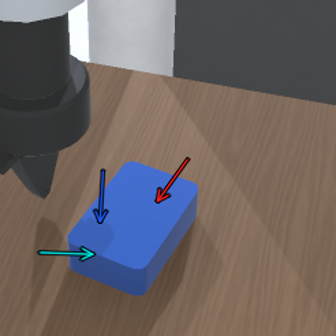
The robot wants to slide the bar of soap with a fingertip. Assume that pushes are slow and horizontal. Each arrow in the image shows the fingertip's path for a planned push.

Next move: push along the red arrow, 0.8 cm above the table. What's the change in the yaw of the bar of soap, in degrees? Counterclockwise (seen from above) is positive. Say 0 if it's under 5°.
0
